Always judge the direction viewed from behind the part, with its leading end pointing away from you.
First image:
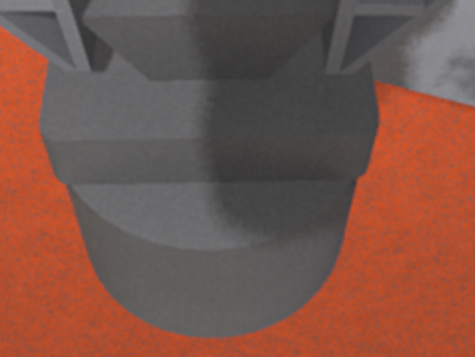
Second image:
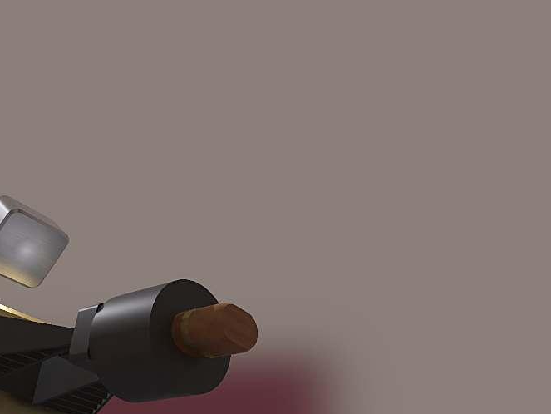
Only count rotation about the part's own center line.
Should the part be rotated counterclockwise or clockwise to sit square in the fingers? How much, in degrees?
2 degrees clockwise
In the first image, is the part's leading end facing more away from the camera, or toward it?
away
